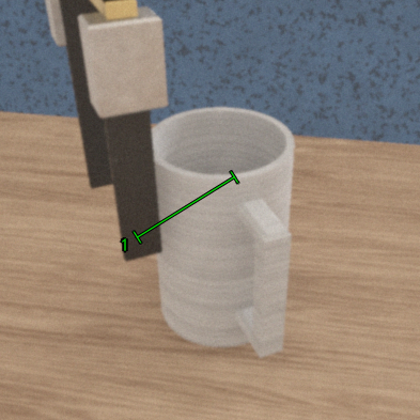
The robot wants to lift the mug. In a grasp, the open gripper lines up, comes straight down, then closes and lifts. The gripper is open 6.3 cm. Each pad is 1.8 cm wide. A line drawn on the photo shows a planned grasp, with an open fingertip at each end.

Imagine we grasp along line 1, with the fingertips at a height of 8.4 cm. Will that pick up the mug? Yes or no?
Yes
